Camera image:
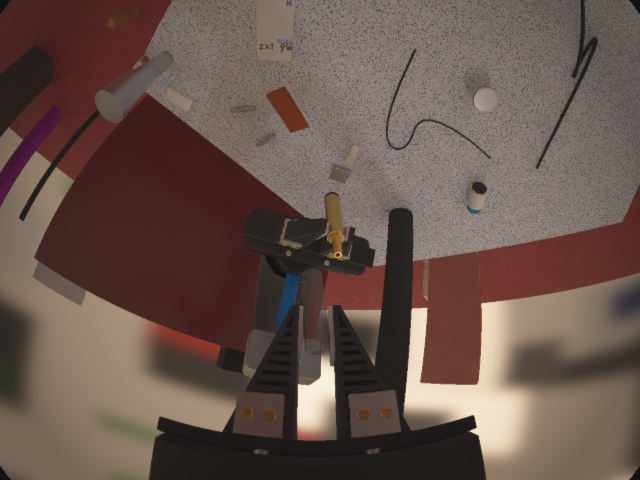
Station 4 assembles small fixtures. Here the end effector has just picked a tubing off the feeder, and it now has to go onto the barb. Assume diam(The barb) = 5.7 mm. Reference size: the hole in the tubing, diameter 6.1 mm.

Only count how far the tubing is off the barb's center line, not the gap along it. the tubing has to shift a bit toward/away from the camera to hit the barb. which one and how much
toward, 4.3 mm
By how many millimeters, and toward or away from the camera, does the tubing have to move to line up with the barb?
4.3 mm toward the camera.
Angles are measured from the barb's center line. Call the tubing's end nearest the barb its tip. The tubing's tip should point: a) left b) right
b
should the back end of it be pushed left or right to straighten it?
left
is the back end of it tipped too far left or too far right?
right
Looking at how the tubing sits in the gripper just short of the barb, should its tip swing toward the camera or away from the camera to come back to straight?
Its tip should swing 2° away from the camera.
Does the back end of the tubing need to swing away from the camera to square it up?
No
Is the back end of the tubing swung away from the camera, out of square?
Yes
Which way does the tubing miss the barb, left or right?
left
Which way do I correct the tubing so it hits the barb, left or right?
right
